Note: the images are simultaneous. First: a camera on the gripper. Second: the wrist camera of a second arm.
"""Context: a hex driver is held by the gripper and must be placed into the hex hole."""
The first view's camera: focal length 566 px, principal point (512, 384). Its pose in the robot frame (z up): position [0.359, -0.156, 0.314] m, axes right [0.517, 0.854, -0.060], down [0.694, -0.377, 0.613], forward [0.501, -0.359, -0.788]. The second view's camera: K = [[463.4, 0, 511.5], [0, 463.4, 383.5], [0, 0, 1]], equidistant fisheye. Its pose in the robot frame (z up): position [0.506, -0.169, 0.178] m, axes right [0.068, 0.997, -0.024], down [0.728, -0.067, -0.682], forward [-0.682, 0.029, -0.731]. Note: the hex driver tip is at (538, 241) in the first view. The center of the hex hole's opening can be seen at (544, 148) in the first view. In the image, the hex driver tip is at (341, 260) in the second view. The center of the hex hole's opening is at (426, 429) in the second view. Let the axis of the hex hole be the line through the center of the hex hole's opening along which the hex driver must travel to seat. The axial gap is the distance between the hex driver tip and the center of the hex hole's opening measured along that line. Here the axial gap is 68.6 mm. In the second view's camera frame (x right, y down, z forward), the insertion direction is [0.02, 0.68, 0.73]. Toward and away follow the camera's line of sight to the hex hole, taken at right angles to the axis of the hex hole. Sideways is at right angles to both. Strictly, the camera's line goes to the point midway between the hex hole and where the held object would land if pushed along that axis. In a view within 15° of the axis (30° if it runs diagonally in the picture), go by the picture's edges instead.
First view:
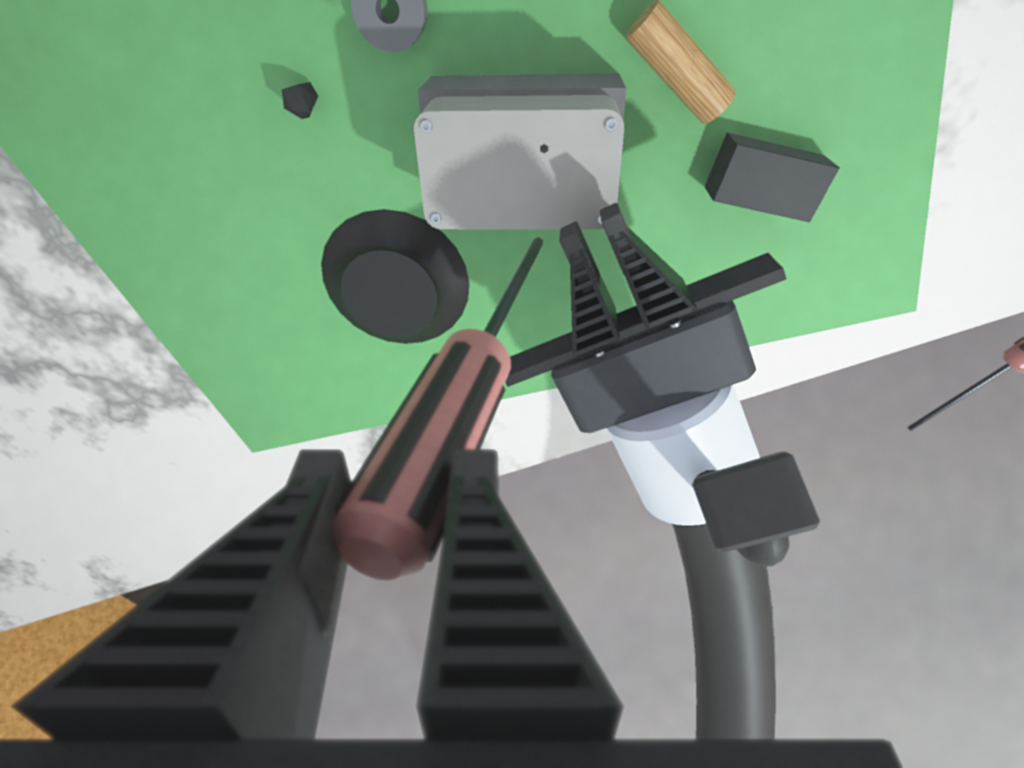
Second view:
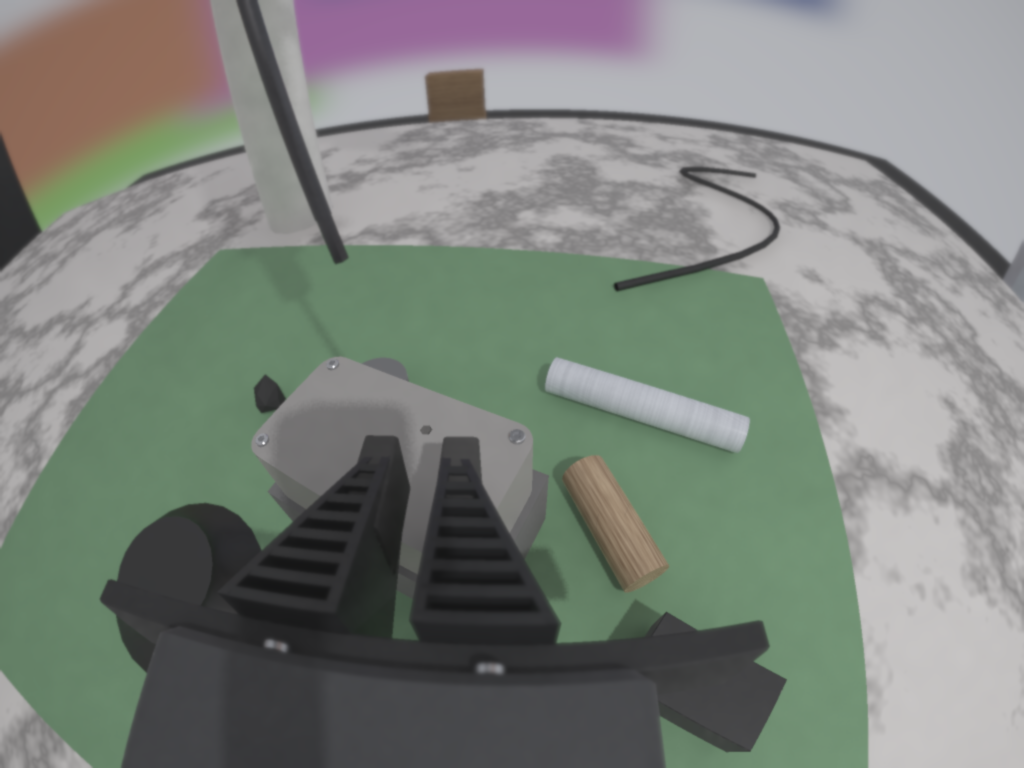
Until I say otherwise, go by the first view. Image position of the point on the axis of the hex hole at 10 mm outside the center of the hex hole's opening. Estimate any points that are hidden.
(543, 155)

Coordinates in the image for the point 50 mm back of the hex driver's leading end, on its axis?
(499, 316)

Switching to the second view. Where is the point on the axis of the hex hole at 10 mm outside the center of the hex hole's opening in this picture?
(420, 409)

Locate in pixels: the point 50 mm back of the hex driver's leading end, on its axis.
(254, 26)

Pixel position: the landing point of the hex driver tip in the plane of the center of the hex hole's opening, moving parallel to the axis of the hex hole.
(404, 456)

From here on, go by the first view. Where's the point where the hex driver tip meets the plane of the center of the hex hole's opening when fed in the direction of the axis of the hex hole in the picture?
(542, 176)

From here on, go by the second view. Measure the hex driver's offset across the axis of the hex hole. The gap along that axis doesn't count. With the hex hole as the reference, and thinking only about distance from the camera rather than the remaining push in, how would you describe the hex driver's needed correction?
Further from the camera

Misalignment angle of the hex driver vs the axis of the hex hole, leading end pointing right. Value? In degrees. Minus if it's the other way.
7

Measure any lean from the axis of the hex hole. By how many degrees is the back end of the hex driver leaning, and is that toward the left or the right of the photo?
7°, toward the left.

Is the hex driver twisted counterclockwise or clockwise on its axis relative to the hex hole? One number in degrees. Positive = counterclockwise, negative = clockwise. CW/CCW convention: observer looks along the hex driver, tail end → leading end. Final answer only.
-1

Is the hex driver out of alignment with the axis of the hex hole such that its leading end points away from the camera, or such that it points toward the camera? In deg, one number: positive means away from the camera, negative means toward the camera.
-8

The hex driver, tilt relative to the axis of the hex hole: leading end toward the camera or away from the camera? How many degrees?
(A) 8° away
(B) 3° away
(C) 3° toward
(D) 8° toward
D
